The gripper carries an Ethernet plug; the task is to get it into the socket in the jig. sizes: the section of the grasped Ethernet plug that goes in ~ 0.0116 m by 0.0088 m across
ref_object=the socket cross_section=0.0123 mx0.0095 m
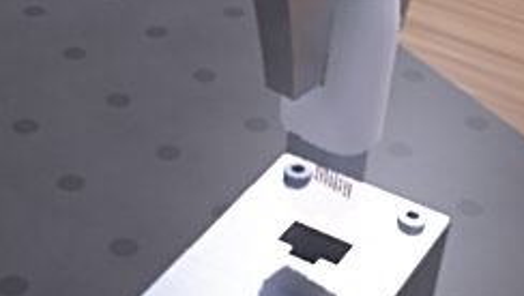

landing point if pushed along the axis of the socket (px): (314, 241)
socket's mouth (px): (315, 242)
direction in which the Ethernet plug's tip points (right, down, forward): [-0.06, 0.80, 0.60]

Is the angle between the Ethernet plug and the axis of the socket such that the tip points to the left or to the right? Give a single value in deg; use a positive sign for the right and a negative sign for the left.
0
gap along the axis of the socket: 9 mm

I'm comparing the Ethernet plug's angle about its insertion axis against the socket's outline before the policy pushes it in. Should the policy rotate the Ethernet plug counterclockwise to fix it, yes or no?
Yes.
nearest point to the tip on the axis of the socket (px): (321, 201)
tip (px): (320, 200)
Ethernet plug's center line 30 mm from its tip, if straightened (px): (341, 47)

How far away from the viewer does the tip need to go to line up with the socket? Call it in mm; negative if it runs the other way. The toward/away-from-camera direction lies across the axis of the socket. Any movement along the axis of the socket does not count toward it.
0
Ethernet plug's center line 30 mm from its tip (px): (340, 48)
